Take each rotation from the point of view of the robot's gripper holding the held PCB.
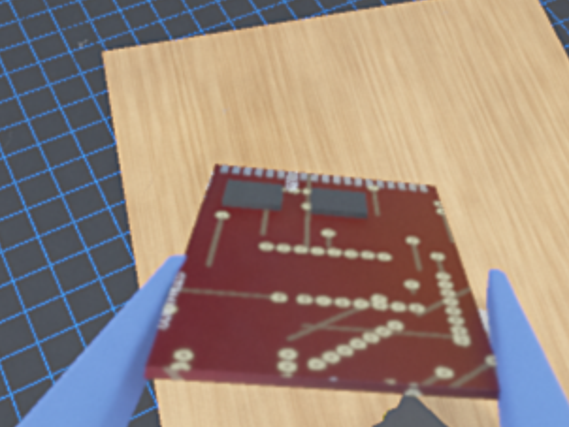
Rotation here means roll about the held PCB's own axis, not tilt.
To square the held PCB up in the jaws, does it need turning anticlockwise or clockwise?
anticlockwise

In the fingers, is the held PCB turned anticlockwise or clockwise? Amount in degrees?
6 deg clockwise
